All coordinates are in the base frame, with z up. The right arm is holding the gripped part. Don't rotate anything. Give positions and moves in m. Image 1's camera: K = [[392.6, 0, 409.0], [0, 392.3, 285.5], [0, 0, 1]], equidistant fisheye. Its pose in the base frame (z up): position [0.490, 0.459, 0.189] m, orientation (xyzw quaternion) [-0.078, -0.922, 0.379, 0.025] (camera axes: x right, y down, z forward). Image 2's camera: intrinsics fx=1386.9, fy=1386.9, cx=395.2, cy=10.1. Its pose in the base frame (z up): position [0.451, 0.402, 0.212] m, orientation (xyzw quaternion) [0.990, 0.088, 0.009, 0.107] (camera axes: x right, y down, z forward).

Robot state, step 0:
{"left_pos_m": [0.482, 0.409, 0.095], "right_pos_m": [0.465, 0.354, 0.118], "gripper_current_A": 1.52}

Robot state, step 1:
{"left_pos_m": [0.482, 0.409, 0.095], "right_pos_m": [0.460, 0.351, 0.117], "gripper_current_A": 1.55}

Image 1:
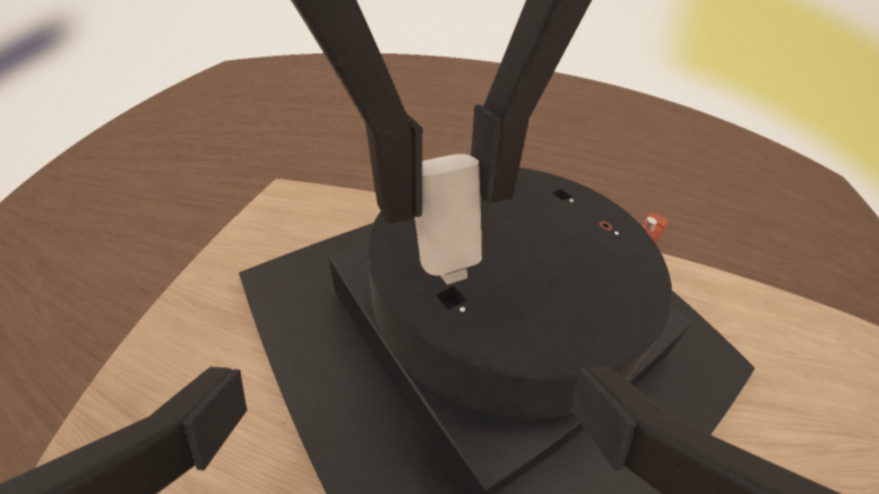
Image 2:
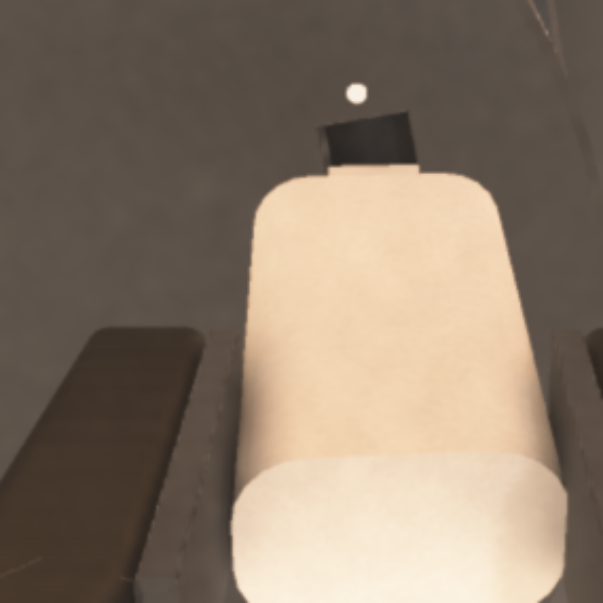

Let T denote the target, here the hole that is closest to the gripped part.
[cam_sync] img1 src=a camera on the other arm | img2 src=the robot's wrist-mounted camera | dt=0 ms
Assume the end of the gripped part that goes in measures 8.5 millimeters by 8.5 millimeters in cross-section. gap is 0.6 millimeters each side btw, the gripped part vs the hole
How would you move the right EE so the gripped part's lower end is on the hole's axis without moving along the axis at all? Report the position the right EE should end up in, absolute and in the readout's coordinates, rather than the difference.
[0.460, 0.351, 0.117]
